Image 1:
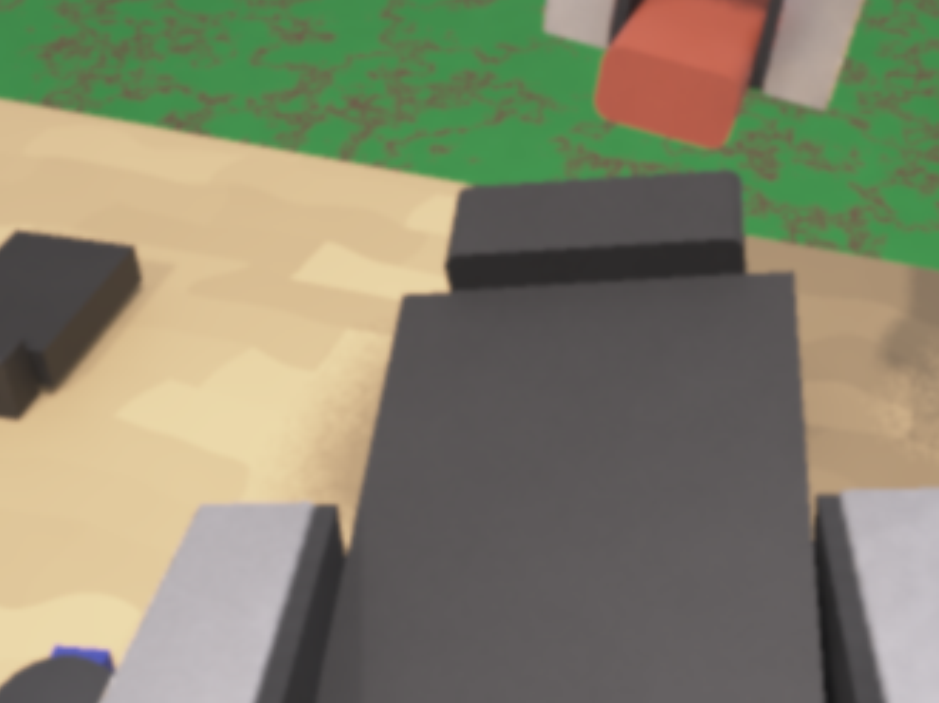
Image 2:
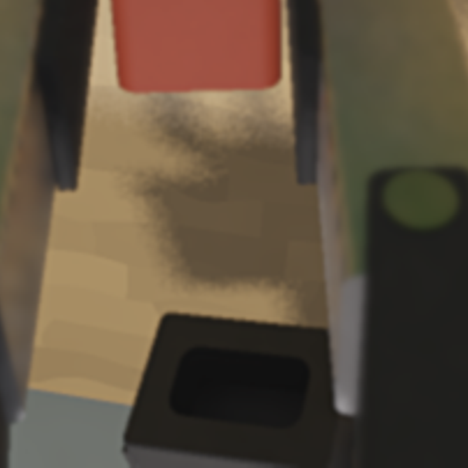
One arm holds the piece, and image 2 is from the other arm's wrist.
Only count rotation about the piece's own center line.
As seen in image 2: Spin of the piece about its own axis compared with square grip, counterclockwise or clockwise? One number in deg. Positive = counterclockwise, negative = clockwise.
-4

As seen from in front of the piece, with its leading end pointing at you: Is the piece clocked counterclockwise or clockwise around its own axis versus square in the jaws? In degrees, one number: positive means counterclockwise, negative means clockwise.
-4

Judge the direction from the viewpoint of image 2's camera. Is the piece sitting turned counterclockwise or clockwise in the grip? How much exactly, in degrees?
clockwise, 4°
